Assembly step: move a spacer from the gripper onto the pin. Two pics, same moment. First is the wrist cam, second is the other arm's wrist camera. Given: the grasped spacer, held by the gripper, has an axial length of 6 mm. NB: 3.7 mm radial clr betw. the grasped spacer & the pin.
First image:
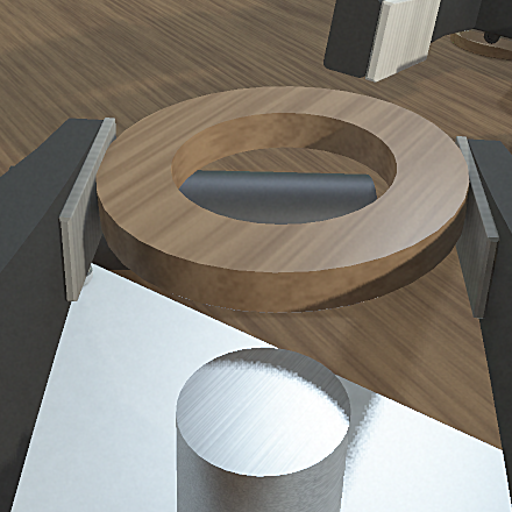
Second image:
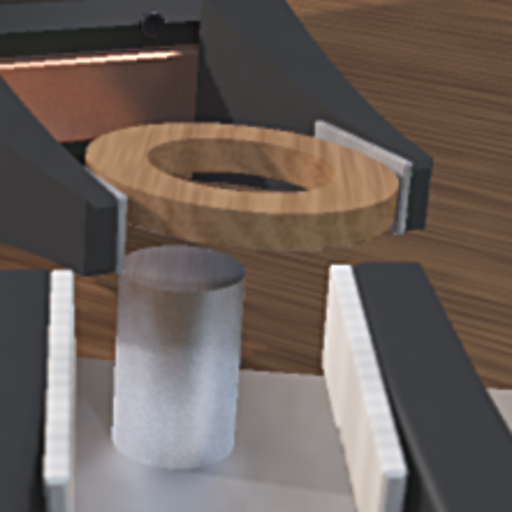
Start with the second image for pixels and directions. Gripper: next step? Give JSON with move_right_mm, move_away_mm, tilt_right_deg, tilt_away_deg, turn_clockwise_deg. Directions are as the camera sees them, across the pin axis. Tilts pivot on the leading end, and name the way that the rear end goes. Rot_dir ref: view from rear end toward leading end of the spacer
{"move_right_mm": -8.0, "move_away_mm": 16.3, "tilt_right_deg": -2, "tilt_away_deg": -1, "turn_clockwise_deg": 0}
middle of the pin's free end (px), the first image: [264, 406]
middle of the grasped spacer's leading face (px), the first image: [284, 199]
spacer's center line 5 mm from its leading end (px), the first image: [284, 165]
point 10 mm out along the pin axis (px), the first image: [267, 341]
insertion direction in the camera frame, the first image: [-0.07, 0.89, 0.45]
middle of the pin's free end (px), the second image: [182, 268]
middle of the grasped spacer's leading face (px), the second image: [237, 198]
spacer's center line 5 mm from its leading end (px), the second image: [241, 167]
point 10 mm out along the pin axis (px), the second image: [185, 211]
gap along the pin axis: 1.81 cm
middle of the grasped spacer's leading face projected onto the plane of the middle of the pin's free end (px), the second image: [230, 309]
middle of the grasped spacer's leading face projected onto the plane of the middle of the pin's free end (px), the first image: [278, 310]
